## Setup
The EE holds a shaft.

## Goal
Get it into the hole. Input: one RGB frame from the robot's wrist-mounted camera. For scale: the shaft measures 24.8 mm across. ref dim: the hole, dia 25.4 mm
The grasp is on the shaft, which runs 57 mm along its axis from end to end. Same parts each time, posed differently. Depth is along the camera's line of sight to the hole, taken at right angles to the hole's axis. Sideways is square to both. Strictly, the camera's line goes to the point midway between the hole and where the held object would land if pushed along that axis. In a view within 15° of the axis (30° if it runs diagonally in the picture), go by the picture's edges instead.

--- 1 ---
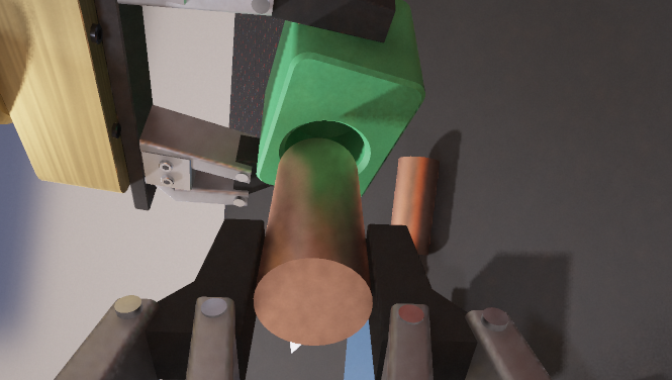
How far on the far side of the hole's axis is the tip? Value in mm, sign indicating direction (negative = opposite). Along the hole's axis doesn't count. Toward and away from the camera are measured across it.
1
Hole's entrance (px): (324, 155)
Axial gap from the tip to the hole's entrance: 7 mm

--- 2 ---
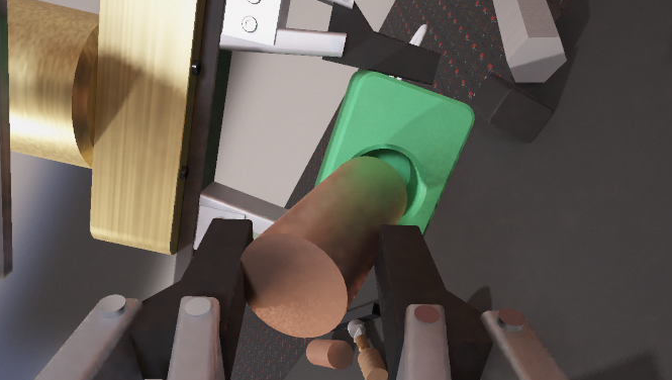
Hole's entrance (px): (382, 188)
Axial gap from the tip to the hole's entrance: 8 mm

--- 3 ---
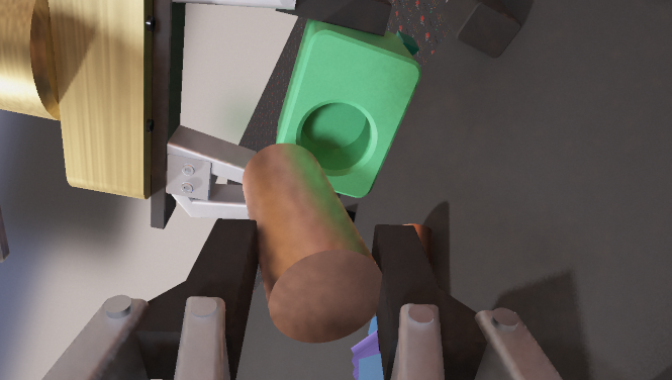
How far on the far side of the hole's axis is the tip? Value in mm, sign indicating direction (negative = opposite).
2
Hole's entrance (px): (336, 139)
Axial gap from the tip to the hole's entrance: 26 mm

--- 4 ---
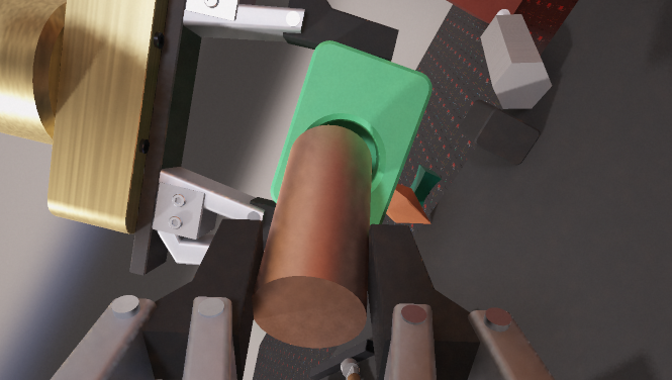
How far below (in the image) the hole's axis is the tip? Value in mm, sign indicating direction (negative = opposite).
0
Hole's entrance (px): (340, 160)
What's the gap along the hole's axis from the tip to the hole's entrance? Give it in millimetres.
Can't tell exactly from nearly end-on: roughly 4 to 20 mm. A look from the side would help.
